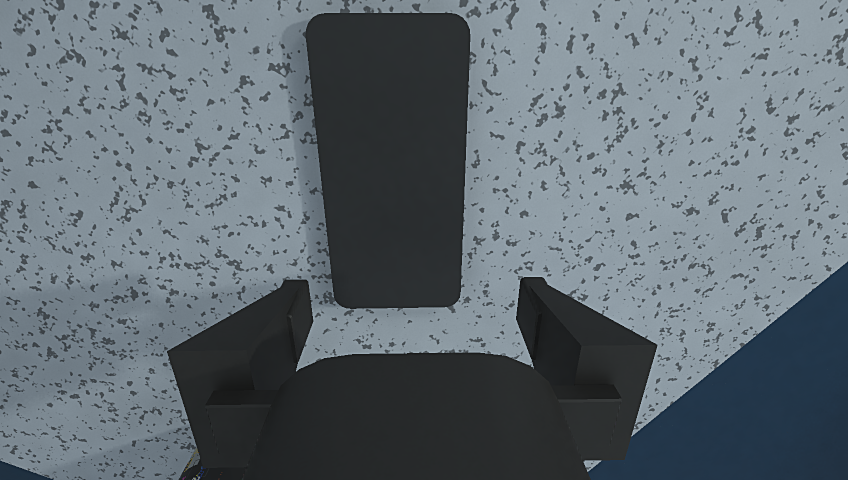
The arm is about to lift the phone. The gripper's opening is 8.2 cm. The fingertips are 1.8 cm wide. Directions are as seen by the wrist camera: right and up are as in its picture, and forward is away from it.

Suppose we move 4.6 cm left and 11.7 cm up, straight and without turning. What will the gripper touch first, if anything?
Nothing
